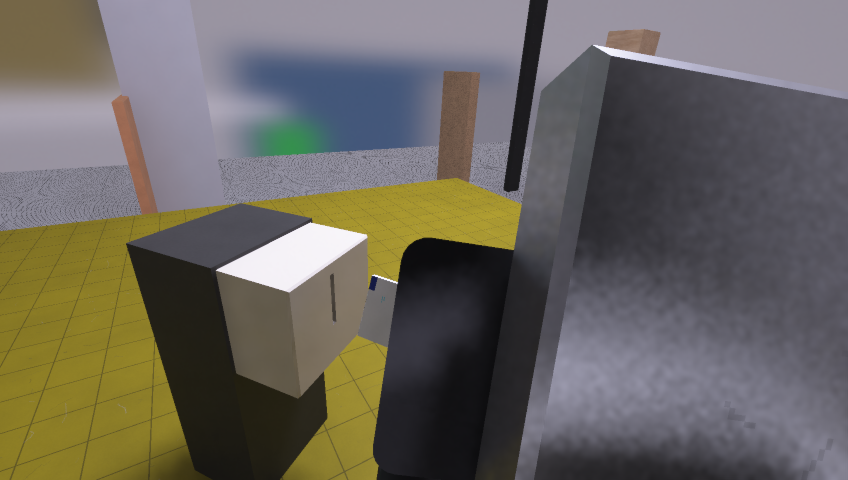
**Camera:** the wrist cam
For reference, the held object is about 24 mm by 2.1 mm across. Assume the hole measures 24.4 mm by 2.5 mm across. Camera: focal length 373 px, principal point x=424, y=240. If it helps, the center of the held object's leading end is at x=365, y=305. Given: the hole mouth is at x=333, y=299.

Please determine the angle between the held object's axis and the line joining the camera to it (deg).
67°
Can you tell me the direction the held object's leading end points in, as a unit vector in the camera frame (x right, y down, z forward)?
[-0.91, -0.26, 0.31]
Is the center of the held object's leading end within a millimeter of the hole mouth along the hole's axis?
no
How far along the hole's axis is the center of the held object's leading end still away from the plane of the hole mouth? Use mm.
19.1 mm
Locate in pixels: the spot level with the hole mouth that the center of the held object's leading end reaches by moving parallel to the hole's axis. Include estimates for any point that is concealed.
x=323, y=292
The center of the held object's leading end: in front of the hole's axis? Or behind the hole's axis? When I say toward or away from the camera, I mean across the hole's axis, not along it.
in front
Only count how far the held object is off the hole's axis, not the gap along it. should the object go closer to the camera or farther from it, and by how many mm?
farther from the camera, 9.0 mm
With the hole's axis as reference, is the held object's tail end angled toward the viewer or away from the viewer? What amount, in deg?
away, 2°
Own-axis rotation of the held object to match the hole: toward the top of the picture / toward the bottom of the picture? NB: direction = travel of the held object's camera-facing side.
down
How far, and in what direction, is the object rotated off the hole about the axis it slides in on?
21 degrees clockwise
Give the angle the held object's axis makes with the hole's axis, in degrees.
4°
